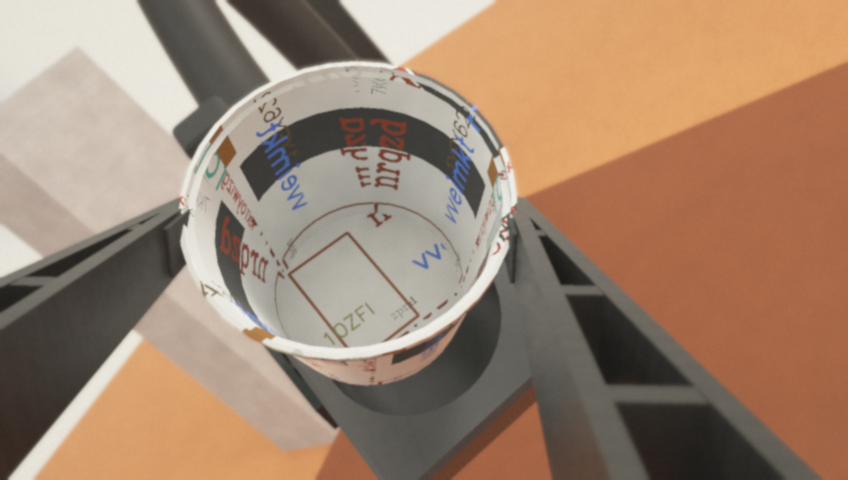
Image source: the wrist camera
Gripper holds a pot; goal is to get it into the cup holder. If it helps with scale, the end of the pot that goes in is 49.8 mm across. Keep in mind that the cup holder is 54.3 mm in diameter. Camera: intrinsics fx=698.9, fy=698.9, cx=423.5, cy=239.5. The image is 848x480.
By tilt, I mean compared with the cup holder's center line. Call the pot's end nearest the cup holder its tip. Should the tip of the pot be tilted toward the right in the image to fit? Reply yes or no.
yes
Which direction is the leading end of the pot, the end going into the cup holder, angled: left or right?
left
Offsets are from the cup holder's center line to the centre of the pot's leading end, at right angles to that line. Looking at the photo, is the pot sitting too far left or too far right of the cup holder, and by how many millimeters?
Too far left, 6 mm
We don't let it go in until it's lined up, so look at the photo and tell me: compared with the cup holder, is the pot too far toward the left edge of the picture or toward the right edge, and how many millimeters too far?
Toward the left edge, 6 mm
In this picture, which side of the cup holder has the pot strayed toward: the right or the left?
It has strayed toward the left.
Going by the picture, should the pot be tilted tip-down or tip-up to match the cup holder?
tip-up
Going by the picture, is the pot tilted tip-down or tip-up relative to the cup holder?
tip-down
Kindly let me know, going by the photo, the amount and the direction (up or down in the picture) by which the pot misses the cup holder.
Up, 3 mm
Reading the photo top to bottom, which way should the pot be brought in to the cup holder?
Toward the bottom
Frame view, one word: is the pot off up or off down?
up
